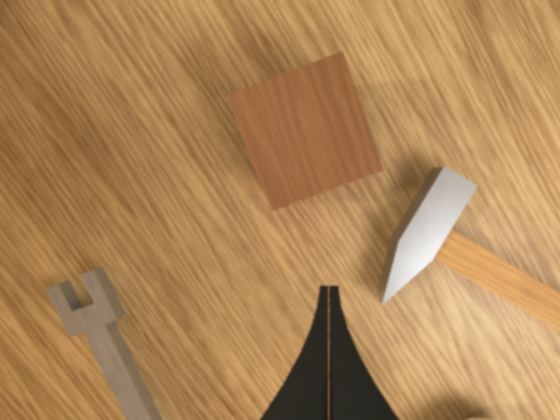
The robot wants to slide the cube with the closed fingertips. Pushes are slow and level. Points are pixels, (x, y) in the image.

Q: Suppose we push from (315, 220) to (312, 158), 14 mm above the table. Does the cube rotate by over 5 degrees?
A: No
